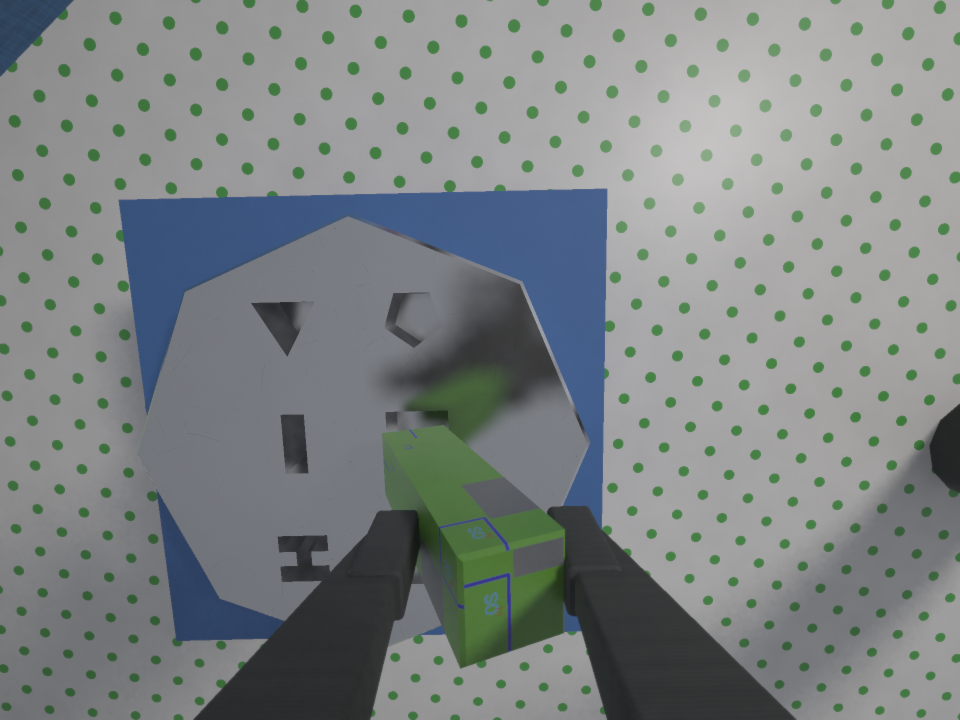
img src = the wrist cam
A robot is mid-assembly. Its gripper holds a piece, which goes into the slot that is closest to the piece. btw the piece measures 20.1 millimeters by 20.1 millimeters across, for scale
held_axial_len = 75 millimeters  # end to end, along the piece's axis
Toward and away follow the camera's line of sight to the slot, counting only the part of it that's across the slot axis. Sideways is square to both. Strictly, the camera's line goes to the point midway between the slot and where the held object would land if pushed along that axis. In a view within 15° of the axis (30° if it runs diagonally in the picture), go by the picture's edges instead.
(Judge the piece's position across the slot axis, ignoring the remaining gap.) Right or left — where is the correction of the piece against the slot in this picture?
Left
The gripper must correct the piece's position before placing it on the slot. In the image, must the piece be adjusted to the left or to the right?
To the left
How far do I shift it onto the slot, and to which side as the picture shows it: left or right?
1.0 mm to the left
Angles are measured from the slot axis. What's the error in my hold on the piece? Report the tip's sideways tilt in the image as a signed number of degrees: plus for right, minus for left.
-19.3°
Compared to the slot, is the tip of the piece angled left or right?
Left.
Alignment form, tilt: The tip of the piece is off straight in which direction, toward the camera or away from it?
The tip is off straight by 9.3° away from the camera.
